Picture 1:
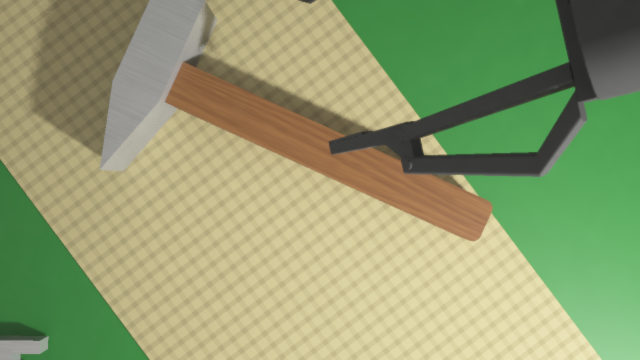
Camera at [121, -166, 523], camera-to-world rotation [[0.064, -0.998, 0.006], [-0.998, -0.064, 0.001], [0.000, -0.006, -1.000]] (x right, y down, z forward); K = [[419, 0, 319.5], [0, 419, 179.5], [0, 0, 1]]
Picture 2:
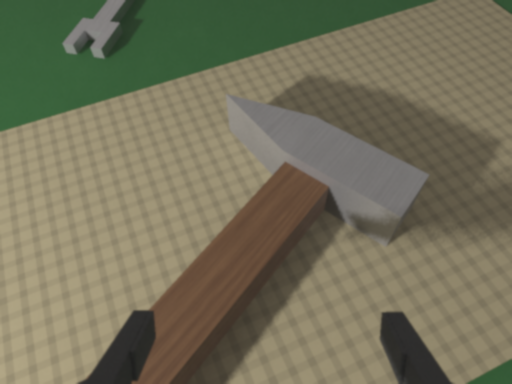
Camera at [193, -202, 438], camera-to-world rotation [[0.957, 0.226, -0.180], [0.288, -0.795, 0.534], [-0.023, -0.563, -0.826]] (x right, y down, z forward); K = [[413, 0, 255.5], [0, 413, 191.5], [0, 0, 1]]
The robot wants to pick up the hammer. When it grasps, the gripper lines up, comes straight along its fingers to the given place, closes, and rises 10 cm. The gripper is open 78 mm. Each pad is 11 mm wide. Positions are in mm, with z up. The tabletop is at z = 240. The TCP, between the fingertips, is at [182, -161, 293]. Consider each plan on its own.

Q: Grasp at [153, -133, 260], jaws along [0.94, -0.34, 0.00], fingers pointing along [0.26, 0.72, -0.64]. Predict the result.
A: It swings in the fingers, since they grip too far from its center of mass.

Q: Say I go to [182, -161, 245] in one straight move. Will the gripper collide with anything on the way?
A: Yes.

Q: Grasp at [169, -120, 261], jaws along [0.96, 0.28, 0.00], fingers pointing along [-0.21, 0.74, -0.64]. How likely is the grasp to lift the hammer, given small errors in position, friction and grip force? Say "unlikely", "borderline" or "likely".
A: unlikely

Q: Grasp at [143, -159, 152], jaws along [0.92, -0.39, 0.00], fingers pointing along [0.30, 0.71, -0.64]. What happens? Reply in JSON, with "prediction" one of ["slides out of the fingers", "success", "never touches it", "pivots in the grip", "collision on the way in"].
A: {"prediction": "collision on the way in"}

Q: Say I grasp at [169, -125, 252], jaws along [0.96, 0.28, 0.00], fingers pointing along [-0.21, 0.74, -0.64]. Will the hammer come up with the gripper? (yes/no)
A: no

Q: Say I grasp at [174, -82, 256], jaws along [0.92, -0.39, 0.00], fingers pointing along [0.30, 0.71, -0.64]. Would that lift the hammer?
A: Yes.

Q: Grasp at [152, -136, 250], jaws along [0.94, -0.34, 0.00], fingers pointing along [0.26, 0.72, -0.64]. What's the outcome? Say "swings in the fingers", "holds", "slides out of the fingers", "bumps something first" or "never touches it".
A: swings in the fingers

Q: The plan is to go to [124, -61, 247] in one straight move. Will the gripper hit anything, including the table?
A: Yes.

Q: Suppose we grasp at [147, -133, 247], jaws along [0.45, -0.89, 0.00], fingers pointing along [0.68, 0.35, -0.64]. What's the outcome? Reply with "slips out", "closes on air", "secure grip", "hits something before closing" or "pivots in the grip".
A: hits something before closing

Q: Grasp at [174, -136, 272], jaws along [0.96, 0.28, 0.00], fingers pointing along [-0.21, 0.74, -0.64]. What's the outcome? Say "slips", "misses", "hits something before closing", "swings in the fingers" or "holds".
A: misses
